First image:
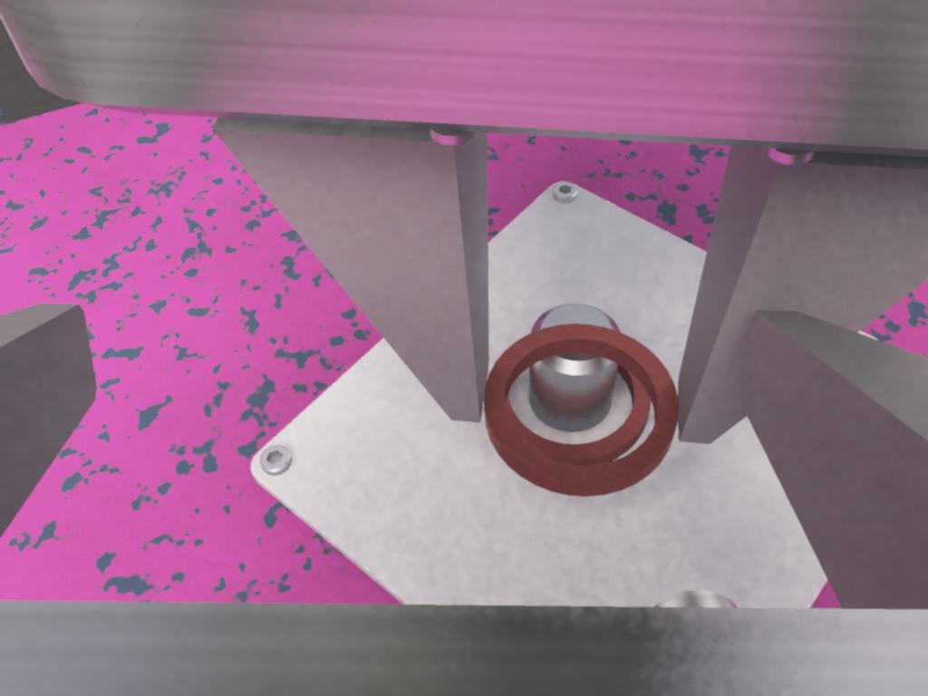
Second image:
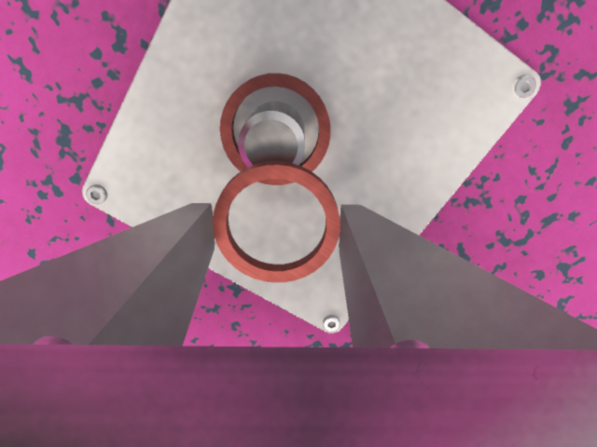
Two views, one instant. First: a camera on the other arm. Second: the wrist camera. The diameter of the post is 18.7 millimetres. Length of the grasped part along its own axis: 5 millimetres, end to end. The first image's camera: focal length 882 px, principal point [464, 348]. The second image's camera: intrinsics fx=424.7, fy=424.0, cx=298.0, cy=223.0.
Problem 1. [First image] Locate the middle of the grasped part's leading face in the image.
[578, 412]
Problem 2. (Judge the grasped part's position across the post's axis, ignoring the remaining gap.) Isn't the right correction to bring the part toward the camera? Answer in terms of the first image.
No
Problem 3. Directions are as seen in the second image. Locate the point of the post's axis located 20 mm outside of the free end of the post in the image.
[265, 165]
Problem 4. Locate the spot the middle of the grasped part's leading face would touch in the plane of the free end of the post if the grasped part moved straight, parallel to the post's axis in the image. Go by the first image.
[578, 419]
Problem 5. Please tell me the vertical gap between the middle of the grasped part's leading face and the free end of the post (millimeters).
2
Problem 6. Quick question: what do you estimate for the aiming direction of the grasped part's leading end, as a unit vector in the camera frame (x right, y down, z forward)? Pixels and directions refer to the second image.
[0.00, -0.38, 0.93]
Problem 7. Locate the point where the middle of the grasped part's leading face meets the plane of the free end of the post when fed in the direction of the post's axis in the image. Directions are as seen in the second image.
[277, 217]
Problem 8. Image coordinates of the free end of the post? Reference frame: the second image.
[271, 146]
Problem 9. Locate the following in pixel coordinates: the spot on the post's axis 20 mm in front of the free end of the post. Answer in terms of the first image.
[582, 265]
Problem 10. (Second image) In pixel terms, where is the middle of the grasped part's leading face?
[277, 221]
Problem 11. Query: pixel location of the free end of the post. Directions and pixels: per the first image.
[576, 332]
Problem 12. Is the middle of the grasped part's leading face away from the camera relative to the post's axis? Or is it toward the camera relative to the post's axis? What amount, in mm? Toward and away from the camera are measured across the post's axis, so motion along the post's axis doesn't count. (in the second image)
20 mm away
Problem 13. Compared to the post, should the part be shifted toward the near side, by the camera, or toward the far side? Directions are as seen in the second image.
Toward the near side, 20 mm.
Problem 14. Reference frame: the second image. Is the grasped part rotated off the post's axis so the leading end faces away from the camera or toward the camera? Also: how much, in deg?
1 deg away
